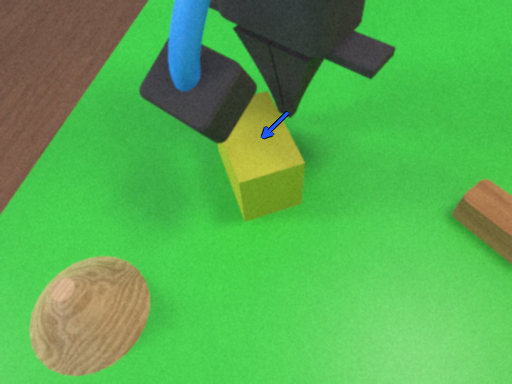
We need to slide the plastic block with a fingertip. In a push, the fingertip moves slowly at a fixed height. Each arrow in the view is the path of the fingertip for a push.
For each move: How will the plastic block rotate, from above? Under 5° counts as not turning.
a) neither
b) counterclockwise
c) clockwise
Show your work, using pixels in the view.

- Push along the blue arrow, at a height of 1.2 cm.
Center of mass: (256, 155)
Path: (287, 113) to (263, 136)
Looking along the push, its line passes 1.2 cm right of the center of mass.
Pushing on the right turns it counterclockwise.
Answer: b
